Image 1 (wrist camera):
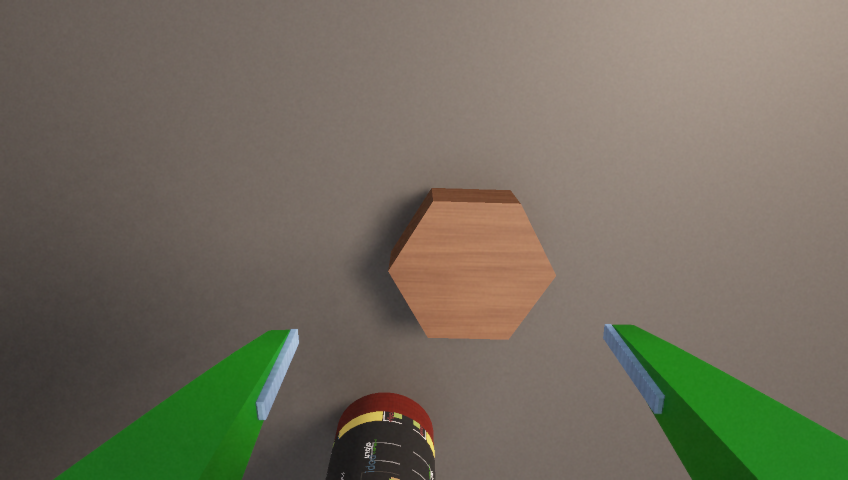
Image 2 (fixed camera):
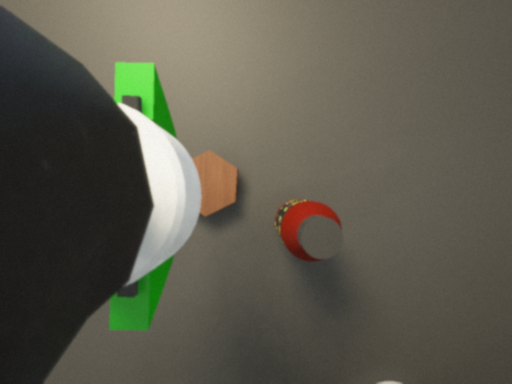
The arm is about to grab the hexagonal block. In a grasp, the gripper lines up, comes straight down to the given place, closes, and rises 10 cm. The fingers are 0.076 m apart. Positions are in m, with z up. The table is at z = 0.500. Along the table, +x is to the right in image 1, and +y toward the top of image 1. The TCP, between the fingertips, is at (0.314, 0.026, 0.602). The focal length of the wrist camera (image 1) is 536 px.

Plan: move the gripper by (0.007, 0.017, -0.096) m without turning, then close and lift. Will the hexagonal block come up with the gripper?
No.

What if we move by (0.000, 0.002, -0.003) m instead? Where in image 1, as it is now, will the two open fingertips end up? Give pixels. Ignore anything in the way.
(300, 322) and (600, 317)

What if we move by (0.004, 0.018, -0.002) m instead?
(312, 266) and (626, 262)

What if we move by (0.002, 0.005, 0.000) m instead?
(304, 318) and (612, 313)
